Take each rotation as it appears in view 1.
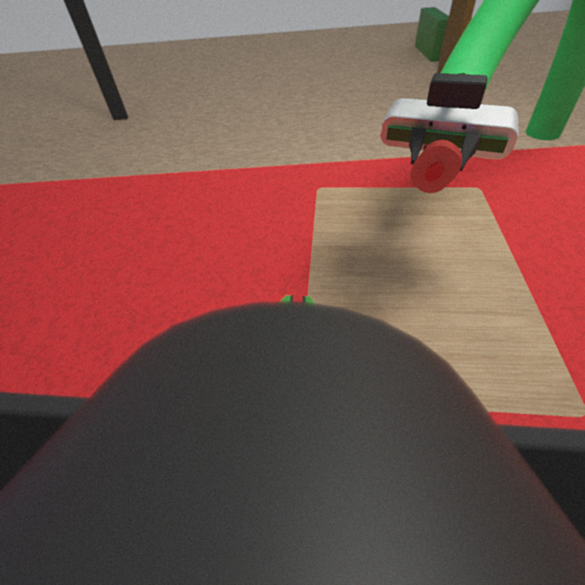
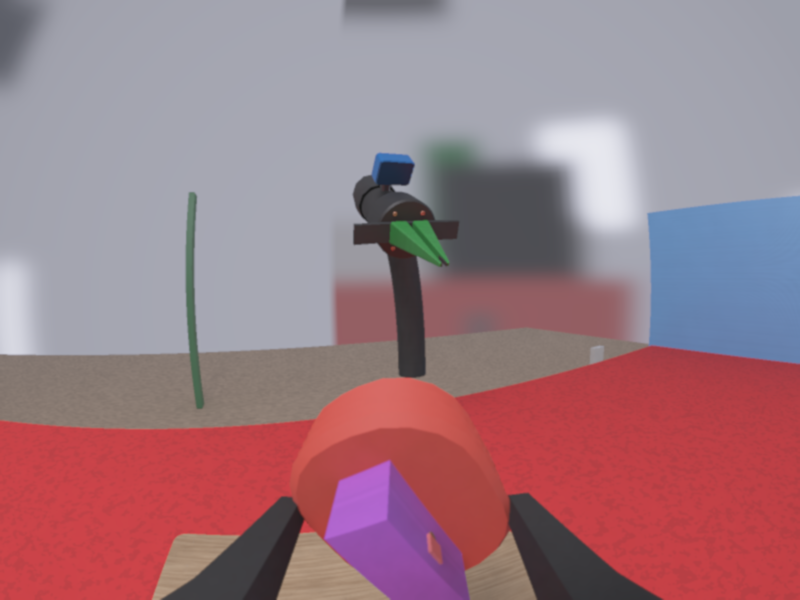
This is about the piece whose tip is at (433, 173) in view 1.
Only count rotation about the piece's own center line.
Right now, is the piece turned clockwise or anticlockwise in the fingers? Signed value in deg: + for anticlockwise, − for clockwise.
-28
